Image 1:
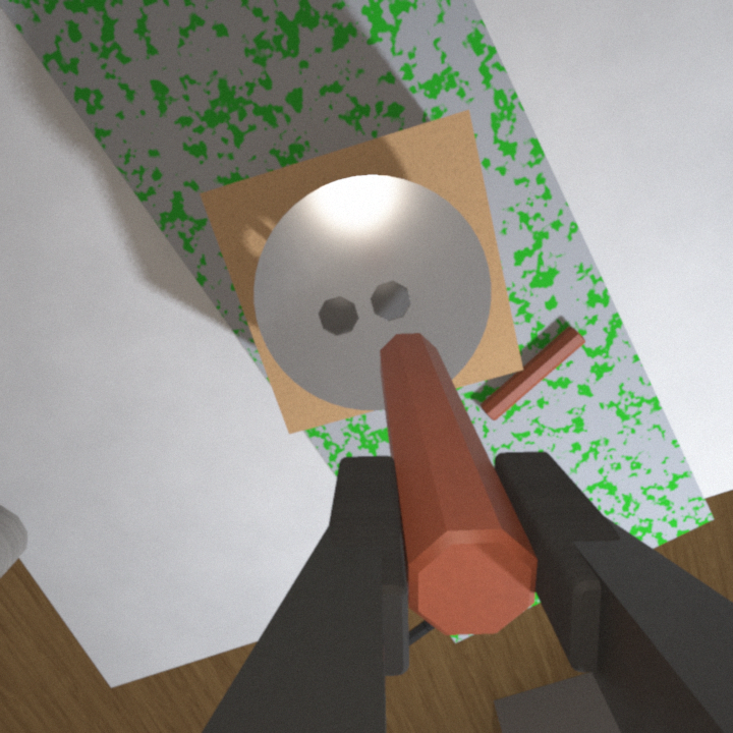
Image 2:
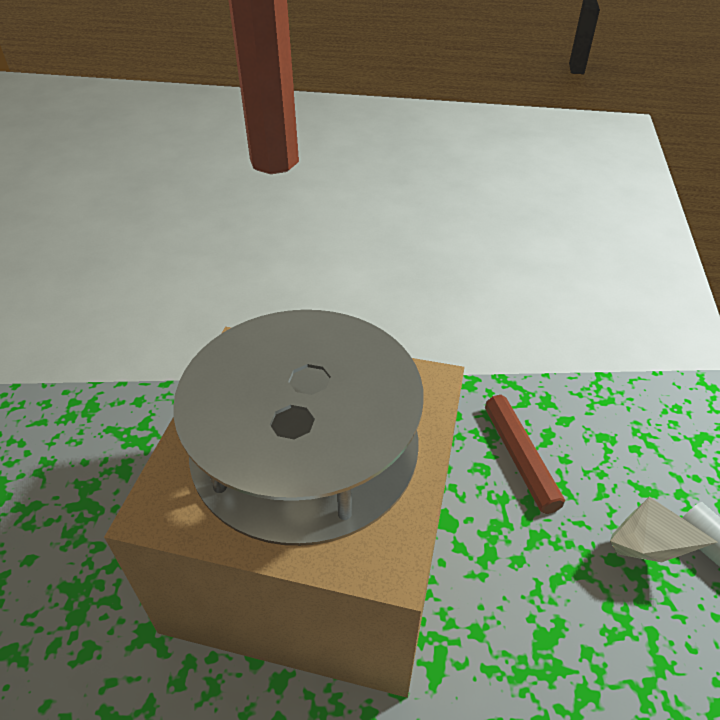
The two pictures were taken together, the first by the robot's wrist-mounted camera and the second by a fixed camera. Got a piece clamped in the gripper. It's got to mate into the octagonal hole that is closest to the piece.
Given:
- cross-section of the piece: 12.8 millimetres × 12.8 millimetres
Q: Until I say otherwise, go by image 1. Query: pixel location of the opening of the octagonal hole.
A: (390, 301)
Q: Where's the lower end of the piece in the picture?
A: (408, 359)
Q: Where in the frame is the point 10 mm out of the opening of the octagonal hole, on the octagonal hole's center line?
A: (392, 306)
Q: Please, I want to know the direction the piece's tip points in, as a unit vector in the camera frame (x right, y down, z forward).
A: [-0.02, -0.32, 0.95]
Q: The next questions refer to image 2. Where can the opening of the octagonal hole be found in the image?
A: (309, 379)
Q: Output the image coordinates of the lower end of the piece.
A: (274, 163)
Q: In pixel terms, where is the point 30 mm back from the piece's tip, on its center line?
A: (262, 51)
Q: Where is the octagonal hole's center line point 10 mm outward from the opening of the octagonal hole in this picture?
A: (308, 360)
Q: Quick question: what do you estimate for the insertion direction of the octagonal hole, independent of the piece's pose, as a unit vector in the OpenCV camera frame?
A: [0.00, 0.70, 0.71]
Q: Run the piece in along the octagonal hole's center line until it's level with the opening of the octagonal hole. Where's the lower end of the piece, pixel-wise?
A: (296, 377)
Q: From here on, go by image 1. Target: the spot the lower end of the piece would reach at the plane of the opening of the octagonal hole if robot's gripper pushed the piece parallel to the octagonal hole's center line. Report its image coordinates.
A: (386, 289)
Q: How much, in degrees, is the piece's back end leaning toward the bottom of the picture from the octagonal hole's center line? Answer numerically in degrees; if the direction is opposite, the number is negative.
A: 0
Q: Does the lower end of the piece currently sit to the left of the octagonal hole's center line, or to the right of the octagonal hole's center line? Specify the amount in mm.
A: Left, 1.7 mm
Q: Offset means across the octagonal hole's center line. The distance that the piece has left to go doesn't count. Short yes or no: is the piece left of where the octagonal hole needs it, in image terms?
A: Yes
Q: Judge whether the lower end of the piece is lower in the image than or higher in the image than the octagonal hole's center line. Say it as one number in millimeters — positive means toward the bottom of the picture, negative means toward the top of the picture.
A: -4.5
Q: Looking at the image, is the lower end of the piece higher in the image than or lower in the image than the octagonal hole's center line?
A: Higher
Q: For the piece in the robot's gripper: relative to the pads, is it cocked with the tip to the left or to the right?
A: Left
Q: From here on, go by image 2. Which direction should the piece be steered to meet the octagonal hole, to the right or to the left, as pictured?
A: It should be steered to the right.
